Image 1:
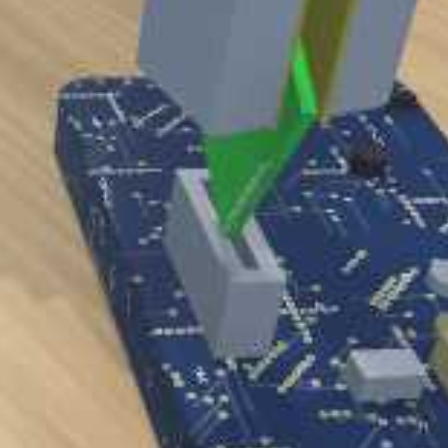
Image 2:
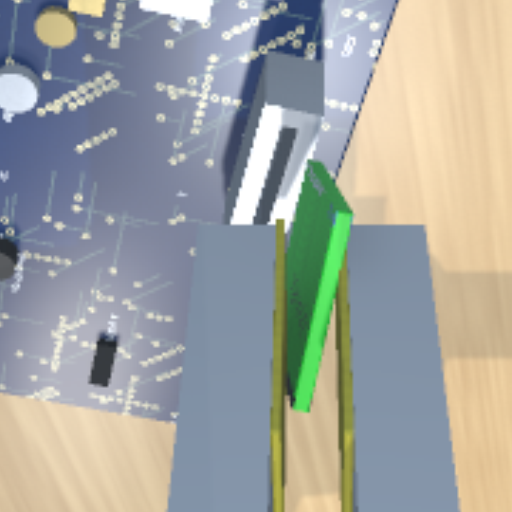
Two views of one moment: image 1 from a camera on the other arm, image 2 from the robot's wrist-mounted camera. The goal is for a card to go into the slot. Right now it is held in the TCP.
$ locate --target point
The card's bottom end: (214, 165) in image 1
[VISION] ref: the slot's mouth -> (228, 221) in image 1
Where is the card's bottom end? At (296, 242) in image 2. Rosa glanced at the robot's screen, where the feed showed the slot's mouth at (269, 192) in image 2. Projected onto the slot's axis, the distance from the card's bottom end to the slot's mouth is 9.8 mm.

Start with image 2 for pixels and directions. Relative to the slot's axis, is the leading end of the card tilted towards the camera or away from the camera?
away
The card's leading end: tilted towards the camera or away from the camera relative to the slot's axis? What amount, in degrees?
away, 28°
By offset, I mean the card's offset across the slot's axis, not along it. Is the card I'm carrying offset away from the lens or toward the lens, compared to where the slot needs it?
It's offset away from the lens.
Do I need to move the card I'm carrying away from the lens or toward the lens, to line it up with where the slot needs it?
I need to move it toward the lens.
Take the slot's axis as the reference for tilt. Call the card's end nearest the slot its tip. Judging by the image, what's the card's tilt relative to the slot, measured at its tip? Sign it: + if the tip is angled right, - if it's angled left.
-5°
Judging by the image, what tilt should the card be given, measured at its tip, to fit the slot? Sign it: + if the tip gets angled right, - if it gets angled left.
5°
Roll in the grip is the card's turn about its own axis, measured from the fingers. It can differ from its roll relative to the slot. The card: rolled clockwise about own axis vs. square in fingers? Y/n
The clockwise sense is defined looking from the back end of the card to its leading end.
yes
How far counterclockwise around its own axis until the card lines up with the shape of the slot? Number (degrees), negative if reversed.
-1
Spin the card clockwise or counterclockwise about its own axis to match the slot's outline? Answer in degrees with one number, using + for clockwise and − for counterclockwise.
1
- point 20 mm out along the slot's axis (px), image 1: (254, 101)
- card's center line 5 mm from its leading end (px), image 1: (224, 146)
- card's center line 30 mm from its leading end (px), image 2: (320, 308)
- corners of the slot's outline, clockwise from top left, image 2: (281, 125), (298, 129), (259, 253), (243, 250)
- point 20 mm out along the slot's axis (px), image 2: (266, 288)
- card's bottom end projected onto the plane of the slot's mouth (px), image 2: (296, 197)
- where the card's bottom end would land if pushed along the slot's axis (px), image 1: (202, 222)
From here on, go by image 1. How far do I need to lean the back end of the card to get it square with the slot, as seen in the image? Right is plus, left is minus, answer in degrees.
-11°
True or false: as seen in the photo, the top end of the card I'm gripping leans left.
False
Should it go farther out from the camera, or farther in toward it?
Farther out from the camera, 1.5 mm.
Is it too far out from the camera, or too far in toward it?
Too far in toward the camera, 1.5 mm.
